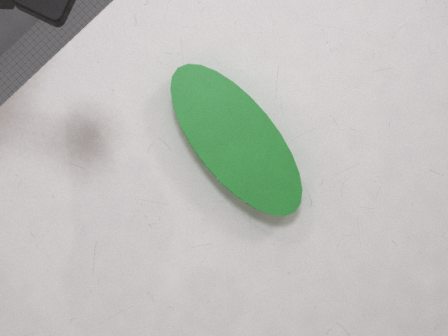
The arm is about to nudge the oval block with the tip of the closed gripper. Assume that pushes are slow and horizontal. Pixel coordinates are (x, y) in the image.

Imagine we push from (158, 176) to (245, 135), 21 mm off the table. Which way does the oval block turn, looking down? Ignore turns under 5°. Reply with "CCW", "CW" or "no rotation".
no rotation
